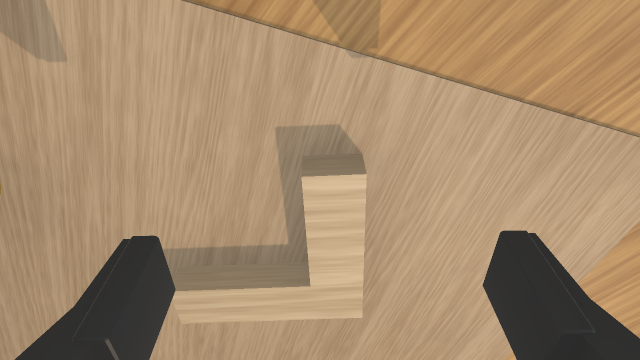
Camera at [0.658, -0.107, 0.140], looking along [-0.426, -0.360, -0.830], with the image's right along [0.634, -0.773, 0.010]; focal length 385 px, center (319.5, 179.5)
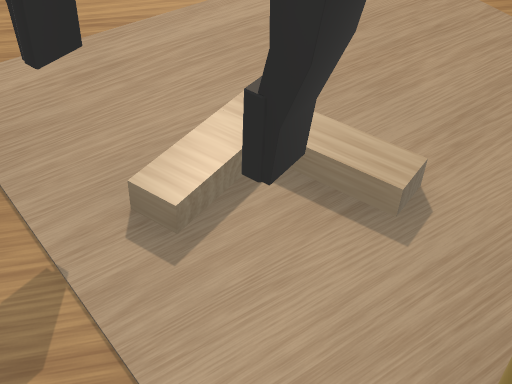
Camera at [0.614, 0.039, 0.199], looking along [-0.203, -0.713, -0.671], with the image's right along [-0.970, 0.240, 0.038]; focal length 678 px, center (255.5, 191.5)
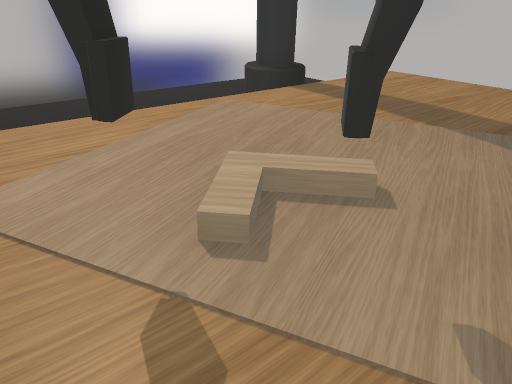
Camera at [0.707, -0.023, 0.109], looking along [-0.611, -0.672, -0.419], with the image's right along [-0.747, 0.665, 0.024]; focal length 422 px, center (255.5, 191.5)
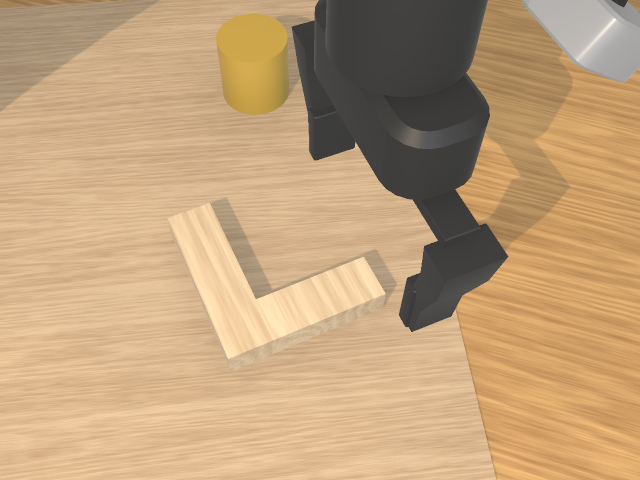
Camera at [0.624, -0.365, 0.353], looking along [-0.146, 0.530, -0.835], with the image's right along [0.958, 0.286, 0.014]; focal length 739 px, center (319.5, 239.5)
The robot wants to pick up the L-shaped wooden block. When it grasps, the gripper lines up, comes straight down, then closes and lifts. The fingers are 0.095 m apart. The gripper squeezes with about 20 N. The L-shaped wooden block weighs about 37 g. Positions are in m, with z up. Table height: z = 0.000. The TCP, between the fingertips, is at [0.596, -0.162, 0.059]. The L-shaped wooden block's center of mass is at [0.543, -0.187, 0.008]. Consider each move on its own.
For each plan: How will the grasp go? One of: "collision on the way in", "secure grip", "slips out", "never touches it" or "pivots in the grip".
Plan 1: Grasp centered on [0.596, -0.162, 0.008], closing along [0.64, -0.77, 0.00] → secure grip
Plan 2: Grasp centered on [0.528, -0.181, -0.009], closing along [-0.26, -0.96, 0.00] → collision on the way in
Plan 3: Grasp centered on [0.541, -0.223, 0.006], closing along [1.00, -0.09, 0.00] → slips out
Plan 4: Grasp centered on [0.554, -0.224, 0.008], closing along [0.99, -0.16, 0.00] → slips out
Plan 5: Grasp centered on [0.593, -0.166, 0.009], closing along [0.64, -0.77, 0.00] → secure grip
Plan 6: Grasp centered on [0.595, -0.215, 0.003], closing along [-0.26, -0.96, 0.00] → collision on the way in
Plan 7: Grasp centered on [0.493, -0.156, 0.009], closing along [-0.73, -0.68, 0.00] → secure grip
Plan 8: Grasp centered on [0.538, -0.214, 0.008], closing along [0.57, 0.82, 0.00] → collision on the way in
